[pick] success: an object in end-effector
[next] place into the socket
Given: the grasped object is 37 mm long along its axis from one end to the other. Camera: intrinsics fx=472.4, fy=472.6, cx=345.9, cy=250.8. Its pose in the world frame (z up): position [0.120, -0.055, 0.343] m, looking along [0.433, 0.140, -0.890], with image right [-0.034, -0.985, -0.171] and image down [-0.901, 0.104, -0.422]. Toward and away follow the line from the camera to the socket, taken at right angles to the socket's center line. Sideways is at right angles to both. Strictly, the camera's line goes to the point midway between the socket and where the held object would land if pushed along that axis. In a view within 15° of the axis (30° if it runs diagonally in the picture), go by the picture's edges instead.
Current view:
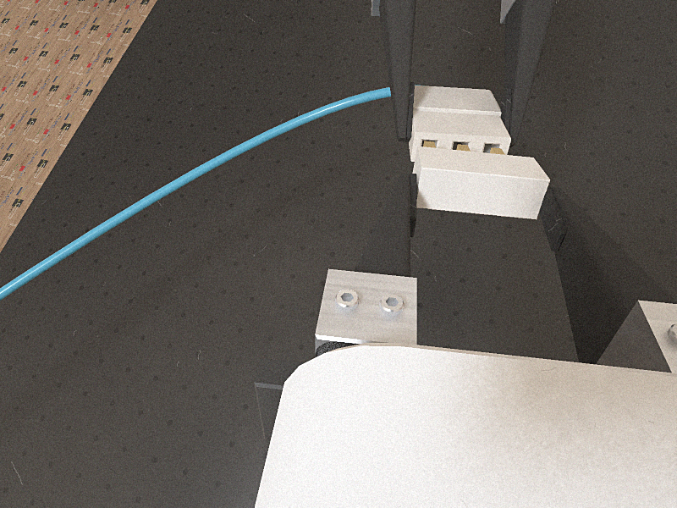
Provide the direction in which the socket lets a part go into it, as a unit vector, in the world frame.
[0.90, 0.00, -0.43]

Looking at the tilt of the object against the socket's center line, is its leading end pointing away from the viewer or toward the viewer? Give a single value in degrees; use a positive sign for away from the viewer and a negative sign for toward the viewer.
6

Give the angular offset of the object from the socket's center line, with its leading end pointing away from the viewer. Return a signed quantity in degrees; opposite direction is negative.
6
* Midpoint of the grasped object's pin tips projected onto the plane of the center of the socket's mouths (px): x=457, y=135
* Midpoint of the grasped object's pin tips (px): x=461, y=149
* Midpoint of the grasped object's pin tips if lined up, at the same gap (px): x=464, y=164

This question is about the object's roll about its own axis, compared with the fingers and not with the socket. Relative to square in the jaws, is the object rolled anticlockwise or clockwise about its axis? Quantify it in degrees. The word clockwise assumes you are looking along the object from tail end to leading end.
2° clockwise
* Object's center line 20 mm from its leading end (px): x=471, y=171

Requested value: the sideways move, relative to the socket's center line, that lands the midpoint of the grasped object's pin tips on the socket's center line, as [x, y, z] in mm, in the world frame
[-2.7, -0.9, -5.6]

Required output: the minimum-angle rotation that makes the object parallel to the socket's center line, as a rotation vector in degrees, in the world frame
[0, -7, -1]
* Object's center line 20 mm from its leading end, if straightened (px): x=470, y=178
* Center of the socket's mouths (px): x=460, y=149

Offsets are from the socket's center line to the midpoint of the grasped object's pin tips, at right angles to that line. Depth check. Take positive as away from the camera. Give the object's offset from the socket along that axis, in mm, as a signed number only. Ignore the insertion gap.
-6

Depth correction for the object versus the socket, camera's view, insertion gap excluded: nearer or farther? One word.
farther

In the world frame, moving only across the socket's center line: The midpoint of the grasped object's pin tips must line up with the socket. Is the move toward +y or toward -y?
-y

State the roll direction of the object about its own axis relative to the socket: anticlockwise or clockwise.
Clockwise
